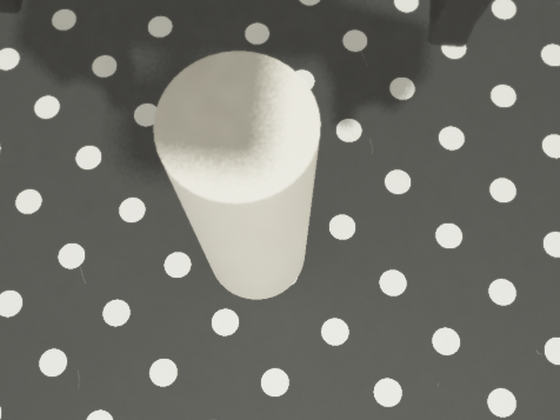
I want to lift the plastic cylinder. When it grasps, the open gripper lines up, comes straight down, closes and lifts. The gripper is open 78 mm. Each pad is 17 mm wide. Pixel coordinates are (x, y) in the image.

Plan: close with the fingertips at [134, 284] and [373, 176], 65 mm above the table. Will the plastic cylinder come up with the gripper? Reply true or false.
true
